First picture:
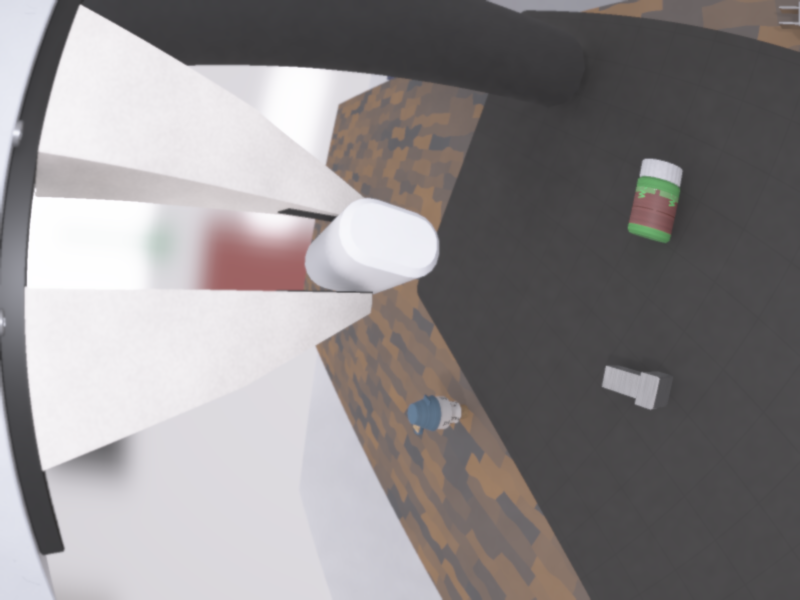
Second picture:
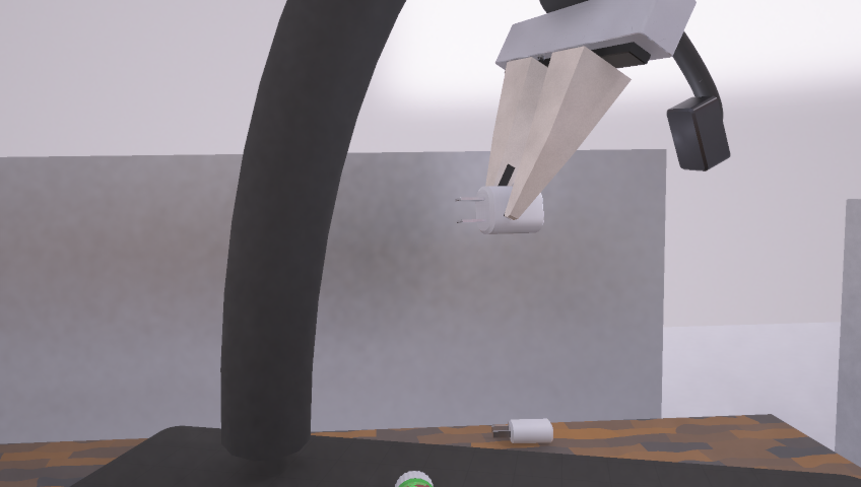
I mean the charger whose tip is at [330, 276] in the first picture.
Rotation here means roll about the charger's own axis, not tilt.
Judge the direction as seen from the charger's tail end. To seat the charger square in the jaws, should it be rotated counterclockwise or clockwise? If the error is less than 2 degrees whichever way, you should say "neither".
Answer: Counterclockwise
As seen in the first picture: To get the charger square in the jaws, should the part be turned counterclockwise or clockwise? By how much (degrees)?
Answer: Counterclockwise, 13 degrees
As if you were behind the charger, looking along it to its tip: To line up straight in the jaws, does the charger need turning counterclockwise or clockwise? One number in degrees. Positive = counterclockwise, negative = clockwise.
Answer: 13
